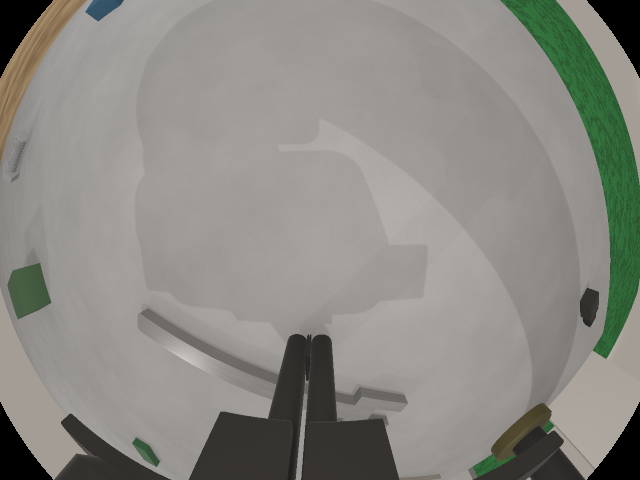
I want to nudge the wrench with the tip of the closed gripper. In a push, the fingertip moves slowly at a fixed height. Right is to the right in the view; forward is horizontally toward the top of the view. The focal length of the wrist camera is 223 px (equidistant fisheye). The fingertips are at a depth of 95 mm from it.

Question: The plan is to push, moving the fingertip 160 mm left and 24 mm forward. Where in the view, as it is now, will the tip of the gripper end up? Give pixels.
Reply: [86, 276]

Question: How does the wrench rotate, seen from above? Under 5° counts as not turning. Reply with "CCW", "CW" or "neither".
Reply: neither
